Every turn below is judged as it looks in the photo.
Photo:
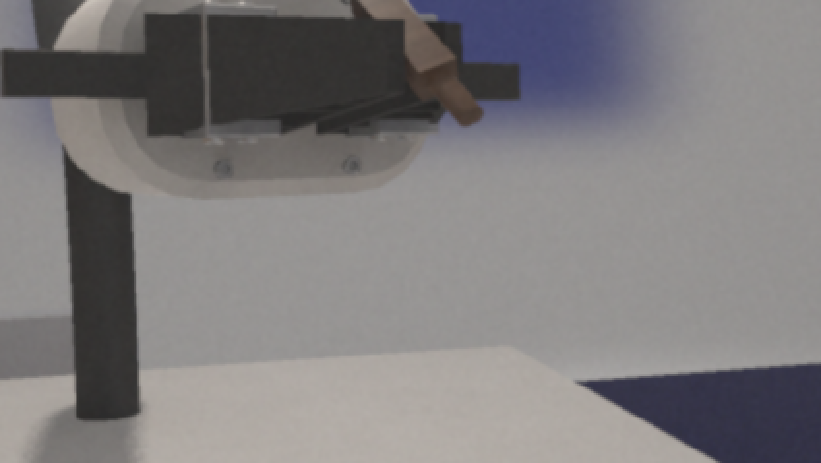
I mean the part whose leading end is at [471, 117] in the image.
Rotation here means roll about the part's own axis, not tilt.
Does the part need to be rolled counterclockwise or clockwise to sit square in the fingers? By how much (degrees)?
clockwise, 24.7°
